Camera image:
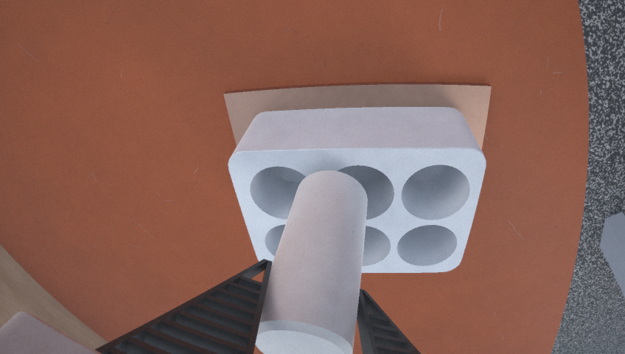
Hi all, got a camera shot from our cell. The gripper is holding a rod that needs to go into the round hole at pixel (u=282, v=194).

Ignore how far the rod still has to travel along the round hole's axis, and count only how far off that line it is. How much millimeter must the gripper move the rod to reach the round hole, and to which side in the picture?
21.7 mm to the left
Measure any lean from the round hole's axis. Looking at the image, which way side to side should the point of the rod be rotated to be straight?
Left
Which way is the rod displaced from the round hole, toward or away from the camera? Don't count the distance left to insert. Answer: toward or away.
toward
